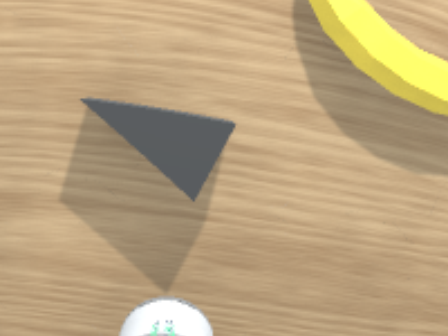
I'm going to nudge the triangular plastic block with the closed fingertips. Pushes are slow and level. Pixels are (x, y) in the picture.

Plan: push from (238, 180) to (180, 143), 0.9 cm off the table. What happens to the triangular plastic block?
It slides along with almost no turn.

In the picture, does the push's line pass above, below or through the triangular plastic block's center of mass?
Through it

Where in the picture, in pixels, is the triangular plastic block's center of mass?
(171, 138)

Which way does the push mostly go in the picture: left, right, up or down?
left
